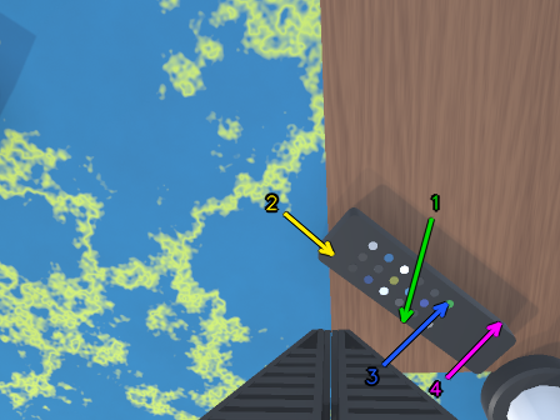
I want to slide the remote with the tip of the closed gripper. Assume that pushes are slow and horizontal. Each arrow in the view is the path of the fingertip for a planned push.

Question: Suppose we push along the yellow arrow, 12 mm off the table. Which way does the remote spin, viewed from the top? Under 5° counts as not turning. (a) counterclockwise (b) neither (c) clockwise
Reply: b
